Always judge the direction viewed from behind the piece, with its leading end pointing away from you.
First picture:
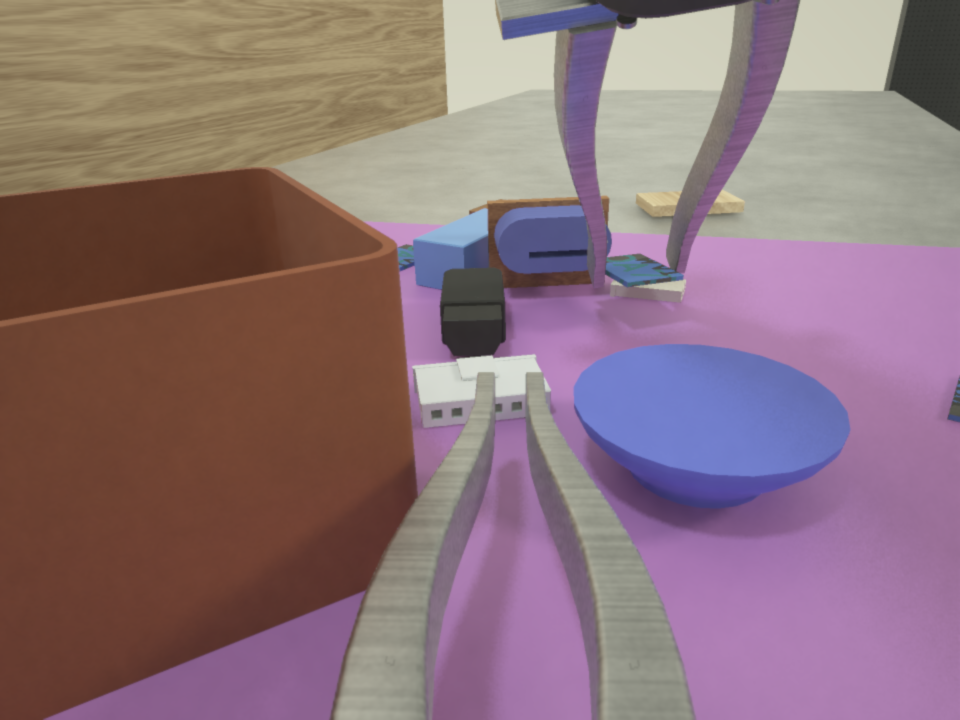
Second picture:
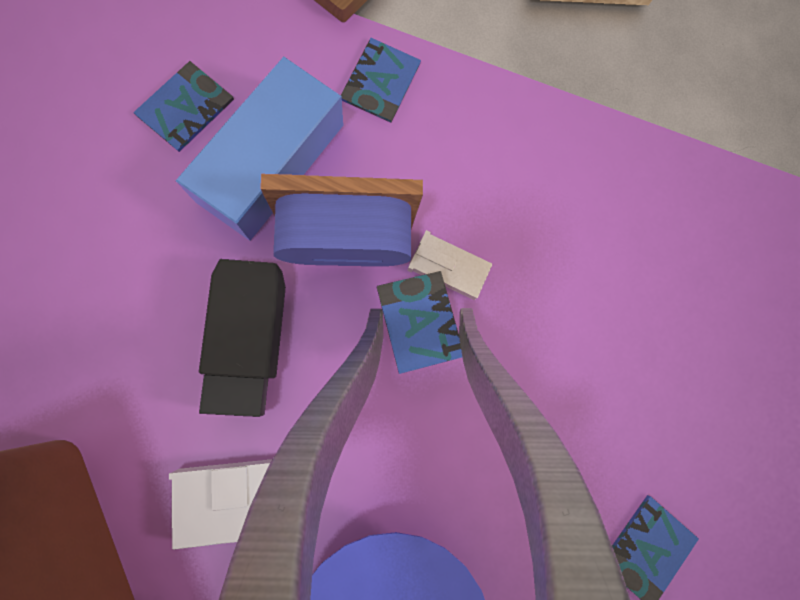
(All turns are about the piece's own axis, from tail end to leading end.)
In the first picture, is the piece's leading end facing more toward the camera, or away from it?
Away

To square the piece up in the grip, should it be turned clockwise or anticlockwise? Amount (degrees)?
Anticlockwise, 8.4°
